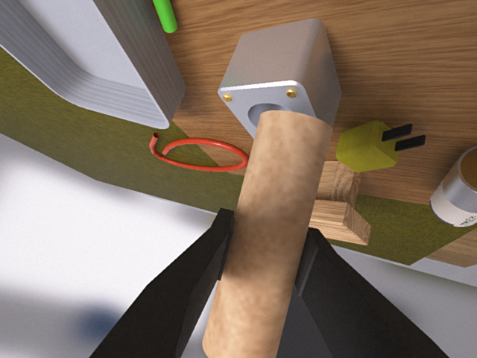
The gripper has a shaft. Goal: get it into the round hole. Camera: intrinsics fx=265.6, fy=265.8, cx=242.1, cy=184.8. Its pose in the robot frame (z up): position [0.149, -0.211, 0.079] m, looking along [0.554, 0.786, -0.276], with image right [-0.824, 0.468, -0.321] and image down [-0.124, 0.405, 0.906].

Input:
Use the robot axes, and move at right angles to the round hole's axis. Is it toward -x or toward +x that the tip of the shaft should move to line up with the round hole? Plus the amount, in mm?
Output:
21.0 mm +x
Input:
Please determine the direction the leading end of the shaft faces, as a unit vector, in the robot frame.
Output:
[-0.07, -0.26, -0.96]
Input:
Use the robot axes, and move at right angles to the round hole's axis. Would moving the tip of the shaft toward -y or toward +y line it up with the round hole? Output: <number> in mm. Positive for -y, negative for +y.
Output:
-17.9
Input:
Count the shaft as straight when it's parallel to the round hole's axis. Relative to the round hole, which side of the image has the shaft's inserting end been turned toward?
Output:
Left
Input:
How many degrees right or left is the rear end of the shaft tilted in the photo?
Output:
4° right.
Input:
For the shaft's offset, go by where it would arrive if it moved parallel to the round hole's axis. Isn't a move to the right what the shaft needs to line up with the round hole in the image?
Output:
No
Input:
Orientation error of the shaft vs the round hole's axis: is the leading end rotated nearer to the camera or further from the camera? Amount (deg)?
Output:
15° nearer
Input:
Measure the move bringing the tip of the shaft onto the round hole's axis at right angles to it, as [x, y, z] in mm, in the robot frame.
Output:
[21.0, 17.9, 0.0]
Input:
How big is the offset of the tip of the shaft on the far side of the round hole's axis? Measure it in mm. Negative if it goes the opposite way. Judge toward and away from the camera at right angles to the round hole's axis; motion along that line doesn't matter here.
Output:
-26.1
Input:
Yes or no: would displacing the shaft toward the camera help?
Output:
No
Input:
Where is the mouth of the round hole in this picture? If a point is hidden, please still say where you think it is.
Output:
[275, 121]
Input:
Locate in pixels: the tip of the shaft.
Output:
[295, 124]
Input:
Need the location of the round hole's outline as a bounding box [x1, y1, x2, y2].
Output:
[248, 103, 304, 137]
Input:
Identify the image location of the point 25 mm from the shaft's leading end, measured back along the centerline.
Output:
[280, 184]
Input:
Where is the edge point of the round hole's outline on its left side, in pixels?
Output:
[247, 113]
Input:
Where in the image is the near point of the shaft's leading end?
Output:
[301, 113]
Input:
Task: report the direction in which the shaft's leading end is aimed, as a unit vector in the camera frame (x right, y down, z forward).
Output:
[0.25, -0.97, 0.02]
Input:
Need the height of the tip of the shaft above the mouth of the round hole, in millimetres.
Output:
14.1
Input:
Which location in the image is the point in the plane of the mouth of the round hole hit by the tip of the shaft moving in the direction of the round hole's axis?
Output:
[304, 96]
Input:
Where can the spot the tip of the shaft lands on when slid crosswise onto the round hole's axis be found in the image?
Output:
[267, 145]
